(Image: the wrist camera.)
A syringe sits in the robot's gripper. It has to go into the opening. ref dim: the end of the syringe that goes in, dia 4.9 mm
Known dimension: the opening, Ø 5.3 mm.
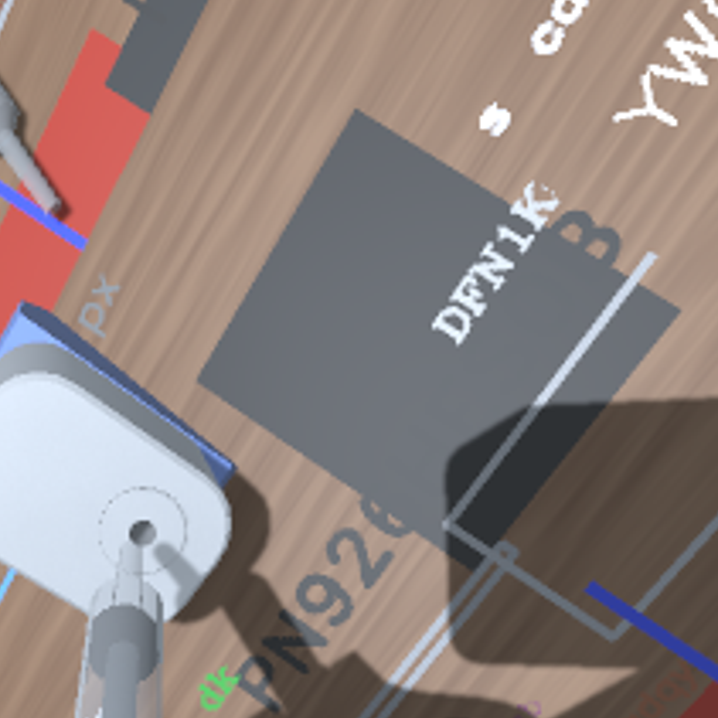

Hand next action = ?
Swing the syringe's back end 7° right and 3° towards the camera, pivoting on its tip. Move the syringe 2.9 mm right and 3.1 mm away from the camera. Then slide it straight in.
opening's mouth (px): (142, 533)
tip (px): (130, 551)
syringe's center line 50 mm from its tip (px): (119, 705)
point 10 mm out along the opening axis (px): (147, 551)
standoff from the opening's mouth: 15.5 mm
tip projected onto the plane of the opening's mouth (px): (124, 522)
